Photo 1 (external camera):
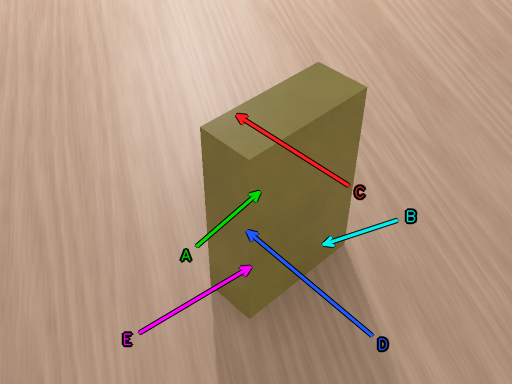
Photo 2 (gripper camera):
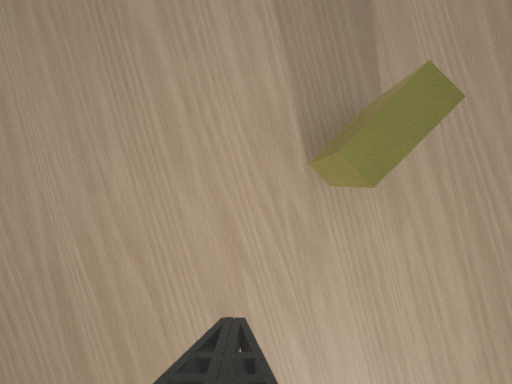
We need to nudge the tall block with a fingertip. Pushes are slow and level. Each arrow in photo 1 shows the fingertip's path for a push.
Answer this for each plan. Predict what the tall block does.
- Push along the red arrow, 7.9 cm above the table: It starts to tip over.
